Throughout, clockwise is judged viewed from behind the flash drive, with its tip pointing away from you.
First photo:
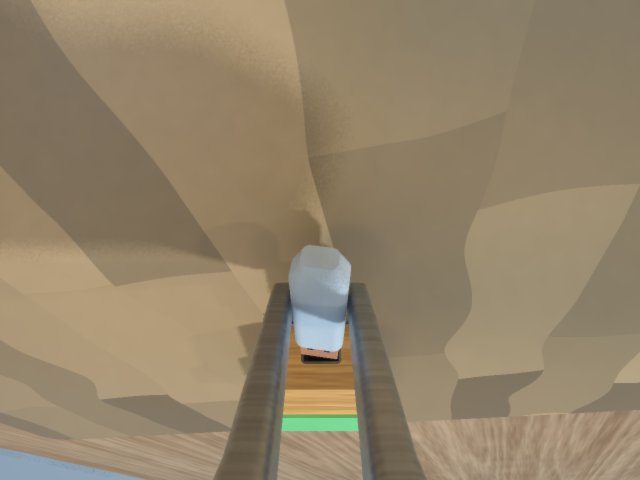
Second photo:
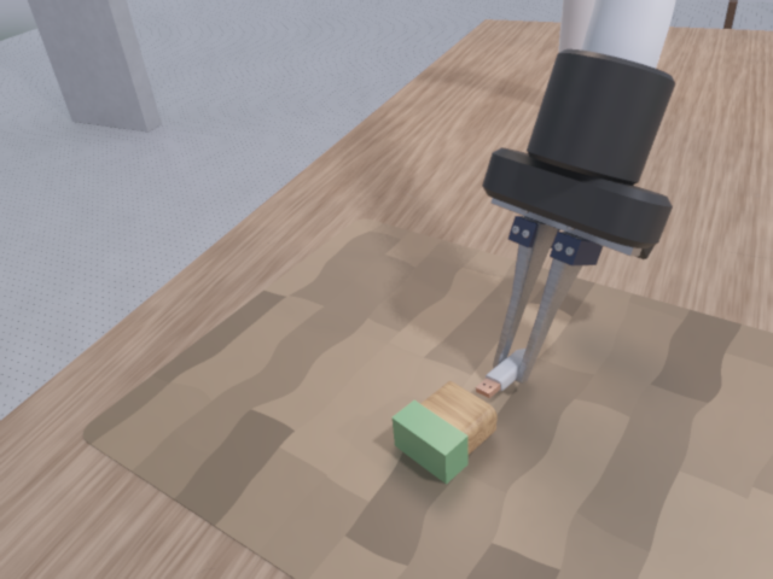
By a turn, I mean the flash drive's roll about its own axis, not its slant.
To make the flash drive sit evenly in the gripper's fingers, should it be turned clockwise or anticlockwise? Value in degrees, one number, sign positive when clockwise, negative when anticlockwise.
-9
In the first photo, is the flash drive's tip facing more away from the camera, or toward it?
Away
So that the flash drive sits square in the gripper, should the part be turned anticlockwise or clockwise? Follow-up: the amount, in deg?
Anticlockwise, 9°
